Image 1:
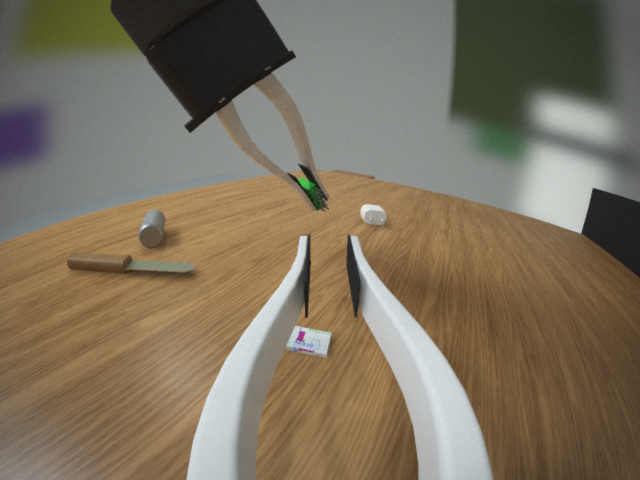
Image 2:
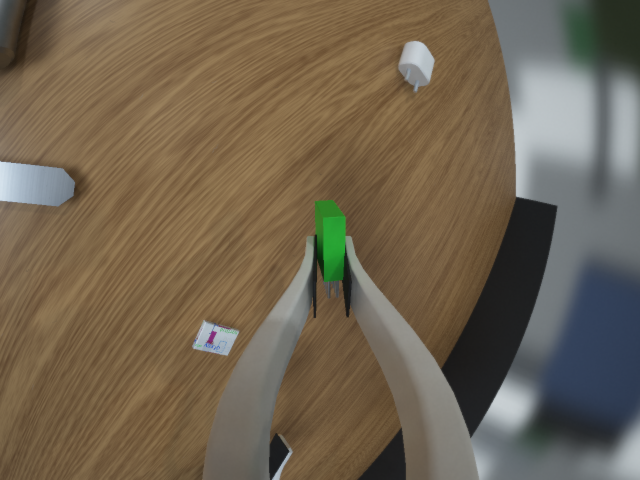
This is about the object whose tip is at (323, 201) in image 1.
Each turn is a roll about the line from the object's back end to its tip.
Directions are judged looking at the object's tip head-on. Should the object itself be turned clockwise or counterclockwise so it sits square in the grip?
Counterclockwise
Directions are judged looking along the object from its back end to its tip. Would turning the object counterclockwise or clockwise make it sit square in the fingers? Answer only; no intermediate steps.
Clockwise
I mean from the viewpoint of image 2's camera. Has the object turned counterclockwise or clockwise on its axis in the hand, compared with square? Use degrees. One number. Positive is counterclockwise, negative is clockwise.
9
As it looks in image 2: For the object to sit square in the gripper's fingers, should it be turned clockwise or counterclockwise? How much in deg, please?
Clockwise, 9°
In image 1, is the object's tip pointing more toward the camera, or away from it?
Toward
